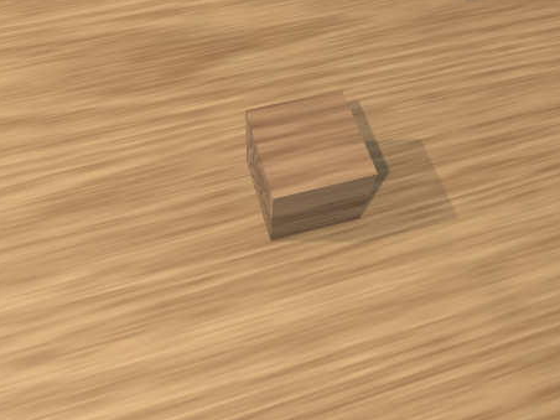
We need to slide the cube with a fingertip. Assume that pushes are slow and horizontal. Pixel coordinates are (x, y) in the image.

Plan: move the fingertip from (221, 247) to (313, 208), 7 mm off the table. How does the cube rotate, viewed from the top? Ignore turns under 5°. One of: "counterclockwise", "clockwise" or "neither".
counterclockwise
